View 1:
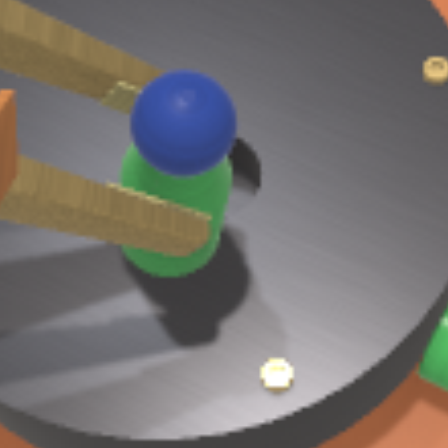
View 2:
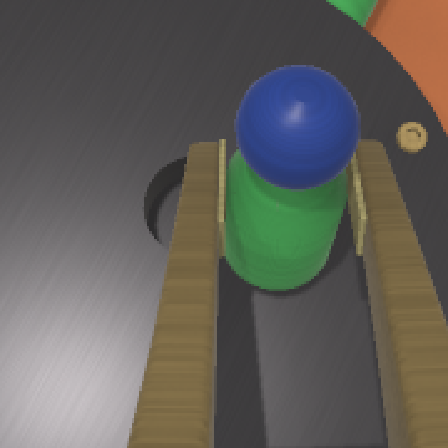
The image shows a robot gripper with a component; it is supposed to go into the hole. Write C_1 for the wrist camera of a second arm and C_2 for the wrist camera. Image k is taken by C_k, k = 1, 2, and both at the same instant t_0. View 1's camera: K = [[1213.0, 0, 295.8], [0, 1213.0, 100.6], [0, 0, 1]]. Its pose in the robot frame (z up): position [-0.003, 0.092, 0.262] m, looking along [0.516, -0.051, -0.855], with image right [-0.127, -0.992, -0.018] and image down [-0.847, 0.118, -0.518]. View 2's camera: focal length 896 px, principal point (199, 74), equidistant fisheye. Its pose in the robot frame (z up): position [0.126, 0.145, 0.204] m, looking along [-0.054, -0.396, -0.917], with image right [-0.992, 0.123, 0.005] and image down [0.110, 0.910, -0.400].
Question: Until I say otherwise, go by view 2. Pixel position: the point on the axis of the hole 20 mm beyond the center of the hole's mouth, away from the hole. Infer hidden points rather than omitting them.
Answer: (197, 177)
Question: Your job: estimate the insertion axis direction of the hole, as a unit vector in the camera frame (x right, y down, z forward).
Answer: [-0.01, 0.40, 0.92]
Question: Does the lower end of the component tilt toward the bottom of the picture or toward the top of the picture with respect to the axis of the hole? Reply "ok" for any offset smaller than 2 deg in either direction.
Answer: Down
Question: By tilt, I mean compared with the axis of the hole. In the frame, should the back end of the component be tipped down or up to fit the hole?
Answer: down
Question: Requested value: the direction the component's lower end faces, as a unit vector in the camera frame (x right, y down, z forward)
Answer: [0.00, 0.55, 0.84]
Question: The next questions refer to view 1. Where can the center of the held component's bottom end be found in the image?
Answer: (168, 230)
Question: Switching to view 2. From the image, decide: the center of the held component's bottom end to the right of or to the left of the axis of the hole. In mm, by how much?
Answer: Right, 15.2 mm
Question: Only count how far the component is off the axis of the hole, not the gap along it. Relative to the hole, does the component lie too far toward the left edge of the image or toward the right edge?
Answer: It lies too far toward the right edge.
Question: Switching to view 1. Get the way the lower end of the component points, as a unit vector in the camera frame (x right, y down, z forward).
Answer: [-0.15, 0.52, 0.84]
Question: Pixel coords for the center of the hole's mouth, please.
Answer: (212, 174)
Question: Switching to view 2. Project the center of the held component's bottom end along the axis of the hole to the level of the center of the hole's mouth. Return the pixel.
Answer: (274, 245)
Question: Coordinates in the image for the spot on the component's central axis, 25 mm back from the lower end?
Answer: (287, 182)
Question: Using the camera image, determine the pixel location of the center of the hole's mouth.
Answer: (196, 206)
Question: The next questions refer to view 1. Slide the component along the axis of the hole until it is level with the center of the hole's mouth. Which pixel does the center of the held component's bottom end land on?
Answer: (171, 240)
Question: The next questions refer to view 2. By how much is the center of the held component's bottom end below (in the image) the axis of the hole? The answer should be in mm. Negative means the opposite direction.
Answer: 8.1
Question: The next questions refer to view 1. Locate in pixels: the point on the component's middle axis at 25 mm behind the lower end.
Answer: (176, 173)
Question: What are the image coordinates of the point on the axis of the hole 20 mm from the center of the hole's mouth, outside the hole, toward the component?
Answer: (204, 128)
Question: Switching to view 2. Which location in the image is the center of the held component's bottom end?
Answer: (276, 240)
